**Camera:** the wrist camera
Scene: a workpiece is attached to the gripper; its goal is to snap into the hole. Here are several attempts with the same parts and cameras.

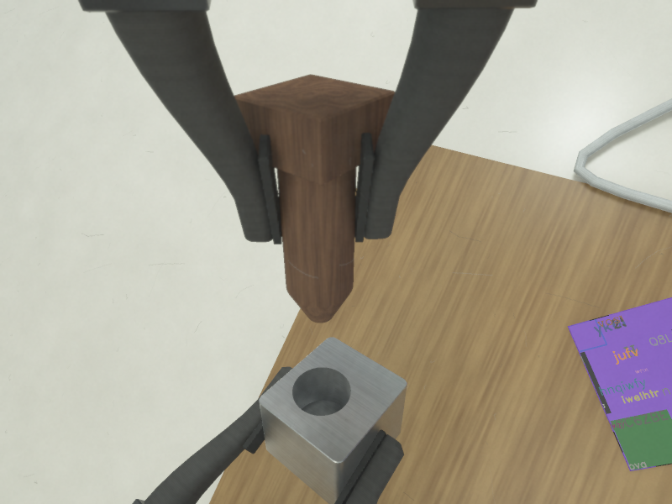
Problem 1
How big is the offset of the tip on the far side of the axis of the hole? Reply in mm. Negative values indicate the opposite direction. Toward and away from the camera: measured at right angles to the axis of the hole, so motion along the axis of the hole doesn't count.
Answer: -0.1
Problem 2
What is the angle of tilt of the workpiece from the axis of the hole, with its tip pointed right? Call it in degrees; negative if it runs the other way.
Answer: 0
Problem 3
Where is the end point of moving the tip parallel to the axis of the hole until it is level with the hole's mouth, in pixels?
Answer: (322, 390)

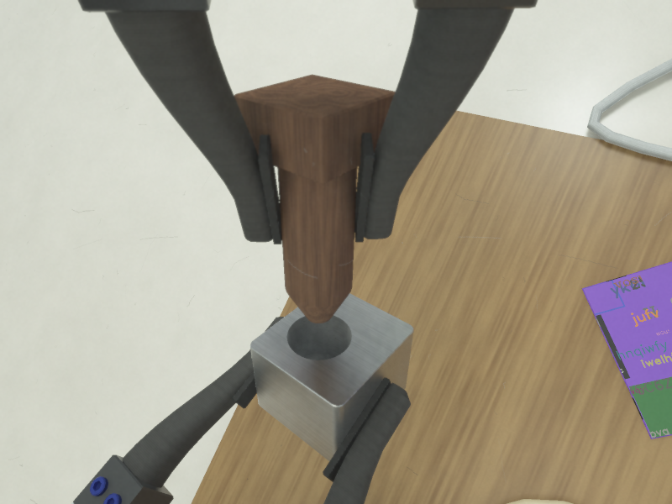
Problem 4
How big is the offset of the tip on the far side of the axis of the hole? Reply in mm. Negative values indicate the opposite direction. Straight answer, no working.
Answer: -0.4
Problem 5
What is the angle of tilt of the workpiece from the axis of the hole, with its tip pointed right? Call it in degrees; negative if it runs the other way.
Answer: 0
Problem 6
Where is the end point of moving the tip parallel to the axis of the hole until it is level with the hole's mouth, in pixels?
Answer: (319, 336)

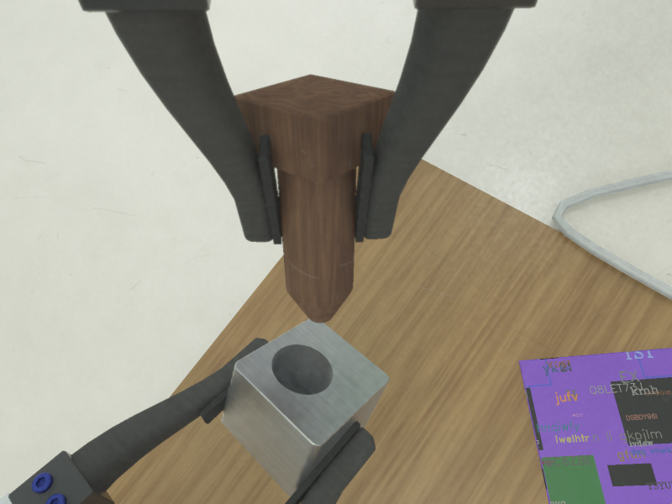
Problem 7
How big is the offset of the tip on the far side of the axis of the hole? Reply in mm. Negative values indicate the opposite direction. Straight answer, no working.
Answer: 2.8
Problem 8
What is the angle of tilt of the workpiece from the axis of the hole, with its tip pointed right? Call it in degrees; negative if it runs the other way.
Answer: 16
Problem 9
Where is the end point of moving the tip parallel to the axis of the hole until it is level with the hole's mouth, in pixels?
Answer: (302, 361)

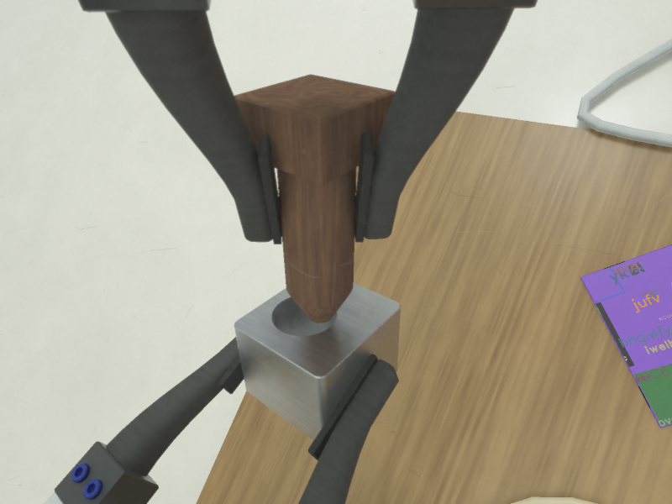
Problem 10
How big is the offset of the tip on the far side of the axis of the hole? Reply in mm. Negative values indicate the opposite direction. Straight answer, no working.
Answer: -2.9
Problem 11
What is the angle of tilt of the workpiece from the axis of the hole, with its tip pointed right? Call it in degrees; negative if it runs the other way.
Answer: -1
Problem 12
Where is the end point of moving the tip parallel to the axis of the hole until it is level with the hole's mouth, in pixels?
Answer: (320, 318)

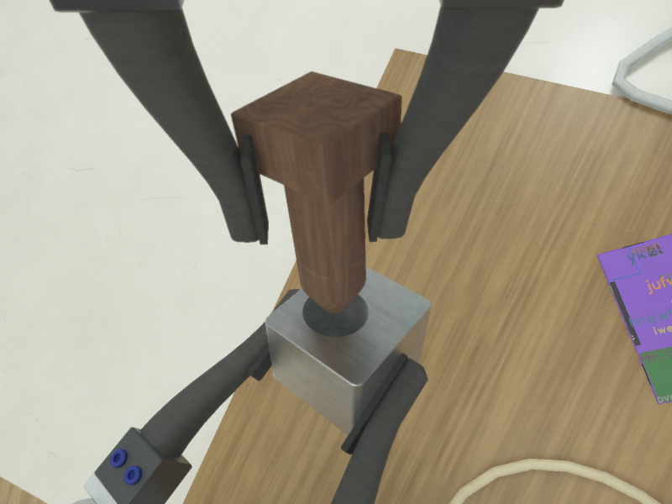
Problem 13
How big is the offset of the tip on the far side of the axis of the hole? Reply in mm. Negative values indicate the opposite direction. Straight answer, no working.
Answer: 2.4
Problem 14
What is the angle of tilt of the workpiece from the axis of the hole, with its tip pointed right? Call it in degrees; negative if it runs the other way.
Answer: 4
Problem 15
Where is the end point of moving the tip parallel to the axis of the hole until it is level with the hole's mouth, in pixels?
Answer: (335, 305)

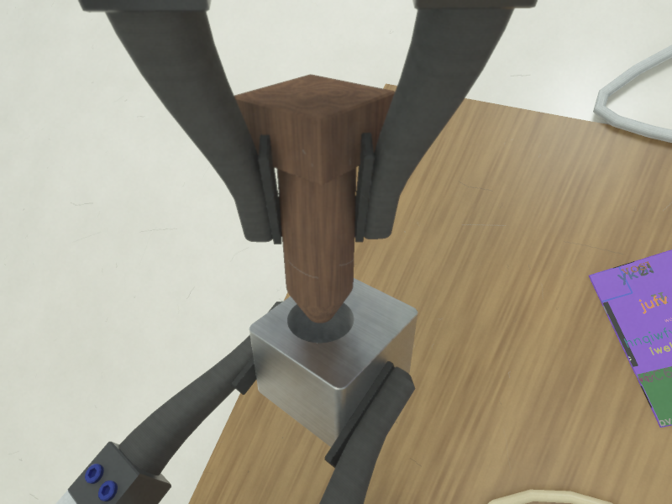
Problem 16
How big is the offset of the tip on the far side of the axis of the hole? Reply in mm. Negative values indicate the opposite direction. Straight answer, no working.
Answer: 0.0
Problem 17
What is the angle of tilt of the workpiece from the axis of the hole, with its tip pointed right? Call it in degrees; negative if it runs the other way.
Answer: 0
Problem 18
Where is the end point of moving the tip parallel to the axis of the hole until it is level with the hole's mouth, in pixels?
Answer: (320, 318)

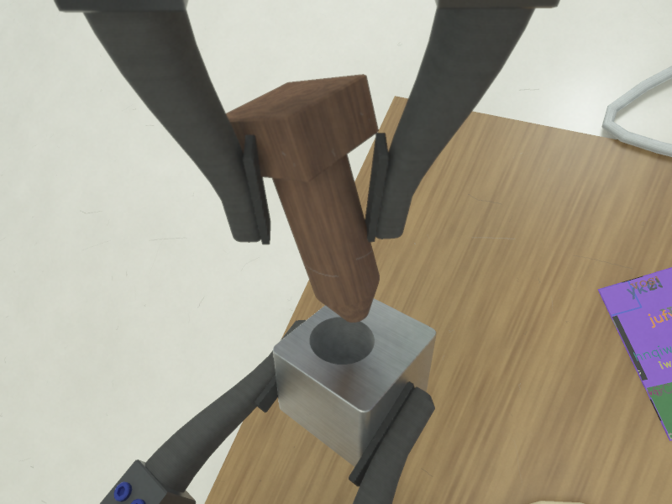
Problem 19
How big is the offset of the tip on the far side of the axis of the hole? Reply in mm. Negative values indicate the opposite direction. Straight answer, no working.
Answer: 0.4
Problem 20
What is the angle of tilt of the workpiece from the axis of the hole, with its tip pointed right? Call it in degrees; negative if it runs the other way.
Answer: 15
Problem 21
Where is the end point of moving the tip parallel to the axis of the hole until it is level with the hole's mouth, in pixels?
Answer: (355, 338)
